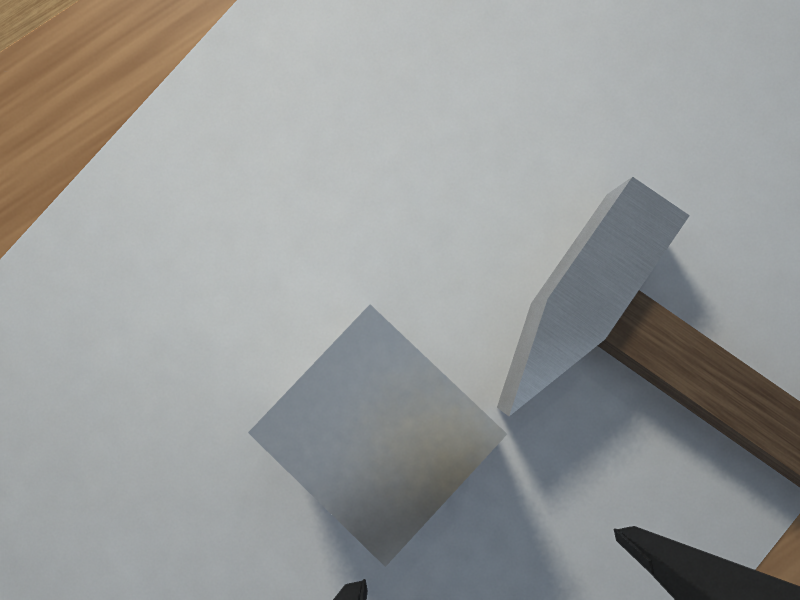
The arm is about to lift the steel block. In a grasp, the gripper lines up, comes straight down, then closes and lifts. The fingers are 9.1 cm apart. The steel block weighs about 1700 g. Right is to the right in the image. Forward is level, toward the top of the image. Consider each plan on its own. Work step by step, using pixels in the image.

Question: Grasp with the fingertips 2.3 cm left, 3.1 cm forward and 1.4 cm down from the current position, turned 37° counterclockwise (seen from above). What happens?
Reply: Open fingertips: (348, 553) and (502, 375)
Their height above the table: 3.0 cm
Way in: clear.
The fingers overlap it by 2.3 cm from their tips.
Width at the pads: 6.1 cm
Once gripped, the pads press on it head-on.
Weight: about 1700 g
Center of mass: (380, 421), 2.4 cm horizontally from the middle of where it's gripped
That's more twist than the pads can resist.
Answer: It swings in the fingers, since they grip too far from its center of mass.

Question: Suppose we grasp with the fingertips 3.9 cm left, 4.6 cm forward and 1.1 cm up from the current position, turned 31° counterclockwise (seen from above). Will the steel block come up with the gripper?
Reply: Open fingertips: (282, 526) and (477, 345)
Their height above the table: 5.5 cm
Way in: clear.
Between the pads: nothing. They close 0.3 cm short of it.
Answer: No.

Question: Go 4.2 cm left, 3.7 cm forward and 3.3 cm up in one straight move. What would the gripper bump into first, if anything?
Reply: Path of the gripper's tip: (490, 559) to (369, 477)
Height above the table: 4.4 cm to 7.7 cm
Nothing is in the way.
Answer: Nothing
